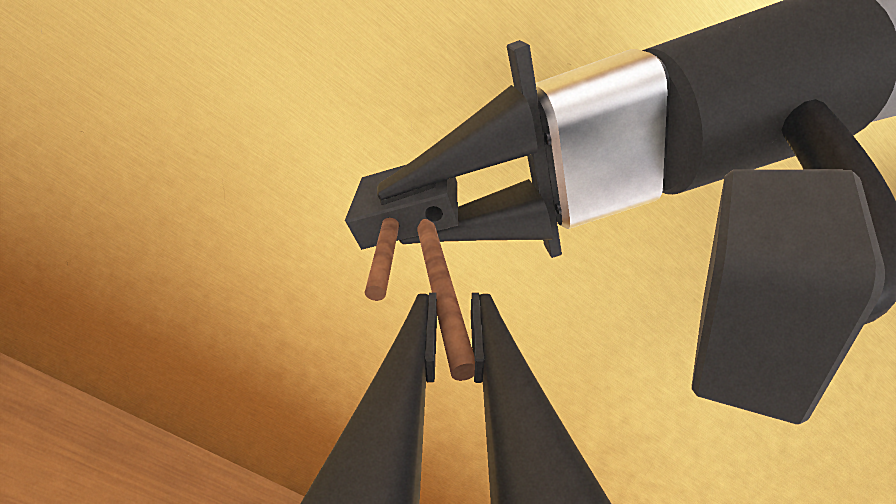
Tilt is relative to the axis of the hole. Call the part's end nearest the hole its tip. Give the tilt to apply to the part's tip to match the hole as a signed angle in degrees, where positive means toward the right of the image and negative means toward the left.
+11°

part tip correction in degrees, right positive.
11

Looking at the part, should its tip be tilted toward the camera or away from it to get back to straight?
toward

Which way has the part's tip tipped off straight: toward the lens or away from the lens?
Away from the lens, by 2°.

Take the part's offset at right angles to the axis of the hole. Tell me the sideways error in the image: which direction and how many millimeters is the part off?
Left, 3.5 mm

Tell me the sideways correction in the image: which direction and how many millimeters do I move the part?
Right, 3.5 mm

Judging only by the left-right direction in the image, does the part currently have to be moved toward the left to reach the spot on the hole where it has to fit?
No
